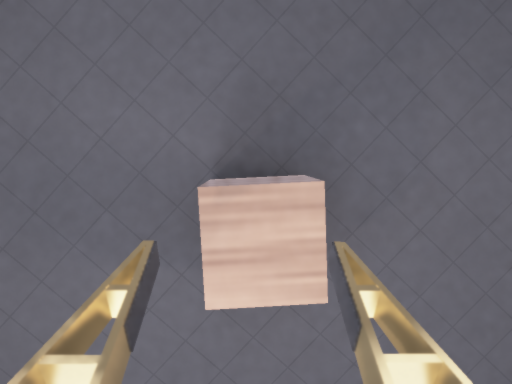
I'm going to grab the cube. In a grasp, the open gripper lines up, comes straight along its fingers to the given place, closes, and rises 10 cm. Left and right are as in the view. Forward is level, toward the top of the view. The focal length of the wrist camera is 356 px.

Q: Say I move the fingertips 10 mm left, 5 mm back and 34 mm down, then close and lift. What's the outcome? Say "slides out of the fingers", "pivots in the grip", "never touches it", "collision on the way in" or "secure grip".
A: collision on the way in

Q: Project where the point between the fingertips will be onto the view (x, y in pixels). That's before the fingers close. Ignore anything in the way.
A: [217, 241]

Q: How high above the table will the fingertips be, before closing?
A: 23 mm

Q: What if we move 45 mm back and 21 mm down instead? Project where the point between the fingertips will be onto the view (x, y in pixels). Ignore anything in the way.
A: [245, 364]

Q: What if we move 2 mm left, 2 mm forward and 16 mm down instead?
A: [239, 234]
